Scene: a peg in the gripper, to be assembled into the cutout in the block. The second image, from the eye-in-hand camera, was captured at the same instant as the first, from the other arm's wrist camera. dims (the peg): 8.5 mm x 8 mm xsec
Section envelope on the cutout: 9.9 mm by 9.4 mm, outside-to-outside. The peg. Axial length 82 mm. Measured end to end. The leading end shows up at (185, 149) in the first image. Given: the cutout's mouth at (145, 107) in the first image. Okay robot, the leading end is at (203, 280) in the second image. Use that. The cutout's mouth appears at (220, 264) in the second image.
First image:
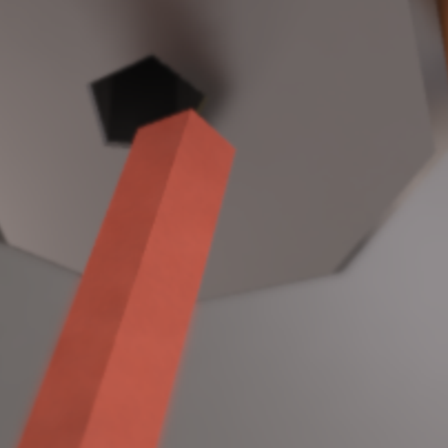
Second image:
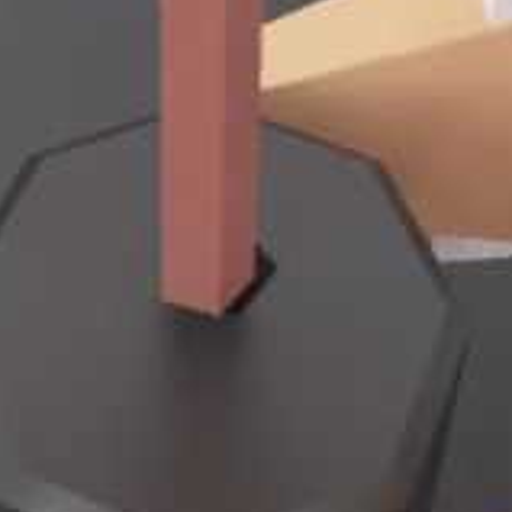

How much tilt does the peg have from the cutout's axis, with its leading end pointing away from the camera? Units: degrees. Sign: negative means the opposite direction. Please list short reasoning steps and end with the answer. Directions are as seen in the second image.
If it were straight, the peg would be seen about 31° from end-on
It's seen about 41° from end-on
Its tail end leans 41 - 31 = 10° further from the camera, so its leading end points nearer to the camera
So: -10
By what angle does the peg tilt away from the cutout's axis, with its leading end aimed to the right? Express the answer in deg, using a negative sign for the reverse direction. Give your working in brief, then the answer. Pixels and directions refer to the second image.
Leading end at (203, 280)
30 mm back along its center line: (206, 24)
If it were straight, that would be at (205, 75)
The difference has a component of 0.9 px to the right
At about 12.82 px/mm, that's 0.9 / 12.82 = 0.1 mm
Its tail end leans asin(0.1 / 30) = 0° that way
So: 0
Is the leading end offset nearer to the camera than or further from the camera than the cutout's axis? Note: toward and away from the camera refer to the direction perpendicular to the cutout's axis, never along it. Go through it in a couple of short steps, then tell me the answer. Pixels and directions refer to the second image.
The second image: leading end at (203, 280), cutout at (220, 264)
The first image: leading end at (185, 149), cutout at (145, 107)
Let g be the gap along the axis, d the offset away from the second image's camera, and s the offset to the right in the second image
s ≈ -1.5 mm
In the second image it looks -1.4 mm out along the axis: 0.52 g + 0.86 d + 0.01 s = -1.4
In the first image it looks 3.6 mm across the axis (right is positive): -1.0 d + 0.06 s = 3.6
Solving: g = 3.4 mm, d = -3.7 mm
So: Nearer
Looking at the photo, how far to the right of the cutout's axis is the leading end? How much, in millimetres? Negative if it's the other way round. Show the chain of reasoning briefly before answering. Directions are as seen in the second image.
Leading end at (203, 280), cutout at (220, 264)
Gap along the axis ≈ 3.5 mm
Pushed straight in, it lands at (203, 300)
Its miss has a component of 16.4 px to the left
Scale that way ≈ 10.98 px/mm
Offset = 16.4 / 10.98 = 1.5 mm
So: -1.5
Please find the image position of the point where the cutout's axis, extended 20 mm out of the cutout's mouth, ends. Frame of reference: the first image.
(137, 259)
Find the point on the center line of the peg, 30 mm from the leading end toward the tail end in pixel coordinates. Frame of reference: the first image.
(105, 401)
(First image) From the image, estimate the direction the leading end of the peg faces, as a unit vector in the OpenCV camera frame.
[0.18, -0.61, 0.77]
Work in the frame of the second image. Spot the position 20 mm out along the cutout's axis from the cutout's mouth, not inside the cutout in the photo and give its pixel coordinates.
(222, 137)
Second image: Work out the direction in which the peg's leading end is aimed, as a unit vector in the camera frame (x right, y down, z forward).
[0.00, 0.82, 0.58]
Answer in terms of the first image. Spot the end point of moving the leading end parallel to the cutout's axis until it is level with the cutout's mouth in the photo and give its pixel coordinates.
(185, 126)
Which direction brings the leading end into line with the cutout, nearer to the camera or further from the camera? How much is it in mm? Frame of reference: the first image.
Nearer, 1.8 mm
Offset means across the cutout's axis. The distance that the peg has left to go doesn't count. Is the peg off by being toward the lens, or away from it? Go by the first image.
Away from the lens, 1.8 mm.
